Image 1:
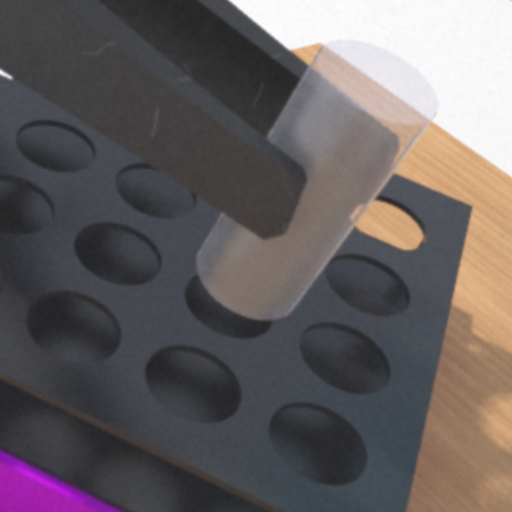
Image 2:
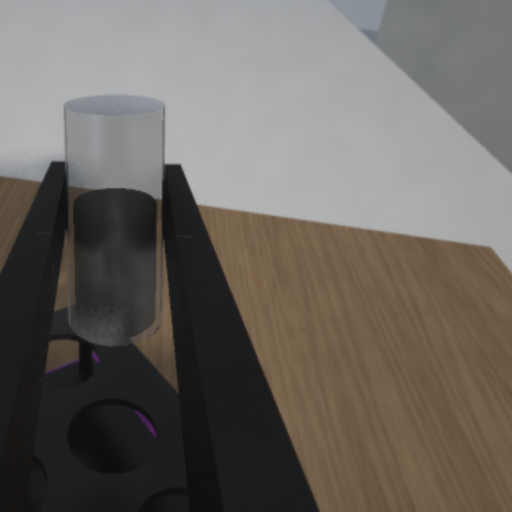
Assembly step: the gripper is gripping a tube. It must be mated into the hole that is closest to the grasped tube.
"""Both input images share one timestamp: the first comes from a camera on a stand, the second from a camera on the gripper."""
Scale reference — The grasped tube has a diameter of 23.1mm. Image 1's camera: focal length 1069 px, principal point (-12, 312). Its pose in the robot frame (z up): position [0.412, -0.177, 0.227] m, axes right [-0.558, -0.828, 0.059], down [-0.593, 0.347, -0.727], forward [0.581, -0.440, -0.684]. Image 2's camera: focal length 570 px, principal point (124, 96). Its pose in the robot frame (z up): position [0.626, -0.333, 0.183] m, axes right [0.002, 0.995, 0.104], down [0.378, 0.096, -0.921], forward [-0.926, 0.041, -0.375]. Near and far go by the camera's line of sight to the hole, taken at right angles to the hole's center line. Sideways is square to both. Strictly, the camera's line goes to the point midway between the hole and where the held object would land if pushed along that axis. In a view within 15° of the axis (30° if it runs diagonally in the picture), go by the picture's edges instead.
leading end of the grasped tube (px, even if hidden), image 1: (245, 280)
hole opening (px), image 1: (193, 383)
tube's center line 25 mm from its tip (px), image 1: (300, 197)
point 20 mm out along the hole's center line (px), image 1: (222, 326)
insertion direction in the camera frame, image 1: [-0.19, 0.67, 0.72]
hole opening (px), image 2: (112, 433)
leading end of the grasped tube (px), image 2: (115, 320)
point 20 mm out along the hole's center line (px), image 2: (114, 369)
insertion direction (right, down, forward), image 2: [-0.03, 0.96, 0.26]
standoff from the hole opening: 34.5 mm
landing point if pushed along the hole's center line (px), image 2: (112, 434)
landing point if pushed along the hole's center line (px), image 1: (193, 382)
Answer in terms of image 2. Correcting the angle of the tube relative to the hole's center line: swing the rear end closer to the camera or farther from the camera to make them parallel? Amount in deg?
4° closer
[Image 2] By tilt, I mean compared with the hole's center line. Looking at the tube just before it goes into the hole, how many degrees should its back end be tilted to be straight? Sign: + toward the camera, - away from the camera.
+4°
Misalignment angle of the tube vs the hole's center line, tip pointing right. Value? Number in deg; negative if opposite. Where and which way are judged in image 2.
2
